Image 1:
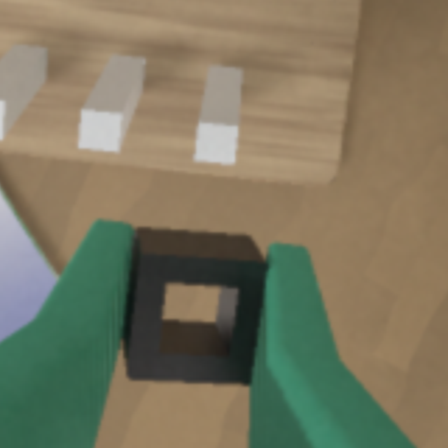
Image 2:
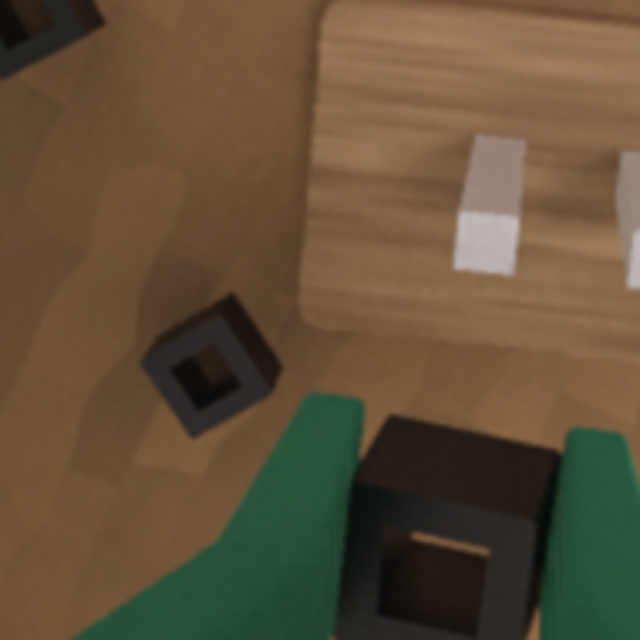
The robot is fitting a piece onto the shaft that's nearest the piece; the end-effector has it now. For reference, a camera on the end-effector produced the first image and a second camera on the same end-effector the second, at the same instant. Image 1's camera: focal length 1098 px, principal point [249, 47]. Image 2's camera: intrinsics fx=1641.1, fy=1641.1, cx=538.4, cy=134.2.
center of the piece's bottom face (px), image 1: [187, 288]
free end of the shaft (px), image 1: [216, 143]
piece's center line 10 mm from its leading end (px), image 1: [198, 320]
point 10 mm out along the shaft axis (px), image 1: [213, 163]
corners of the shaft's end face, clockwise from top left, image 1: [198, 122], [238, 126], [234, 164], [194, 160]
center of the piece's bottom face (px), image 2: [465, 507]
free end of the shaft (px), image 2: [486, 243]
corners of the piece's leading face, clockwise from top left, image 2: [386, 410], [564, 448], [541, 602], [371, 563]
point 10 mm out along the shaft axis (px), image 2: [482, 269]
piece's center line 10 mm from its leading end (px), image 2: [431, 582]
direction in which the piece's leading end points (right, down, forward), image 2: [0.20, -0.32, 0.93]
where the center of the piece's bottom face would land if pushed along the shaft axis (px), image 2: [494, 268]
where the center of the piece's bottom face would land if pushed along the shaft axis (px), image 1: [211, 126]

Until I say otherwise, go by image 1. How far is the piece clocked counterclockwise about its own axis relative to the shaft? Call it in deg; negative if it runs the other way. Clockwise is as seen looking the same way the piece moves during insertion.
-2

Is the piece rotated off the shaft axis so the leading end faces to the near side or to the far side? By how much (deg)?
far side, 8 degrees

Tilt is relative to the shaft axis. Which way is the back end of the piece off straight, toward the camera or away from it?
Toward the camera, by 8°.

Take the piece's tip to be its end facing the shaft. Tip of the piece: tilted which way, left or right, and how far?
10° to the left

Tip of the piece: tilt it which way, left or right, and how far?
10° to the right

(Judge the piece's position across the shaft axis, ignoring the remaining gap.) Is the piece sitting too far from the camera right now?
No

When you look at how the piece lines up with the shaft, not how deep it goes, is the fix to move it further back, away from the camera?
Yes

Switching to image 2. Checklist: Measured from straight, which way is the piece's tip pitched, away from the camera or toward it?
The tip is pitched 8° toward the camera.
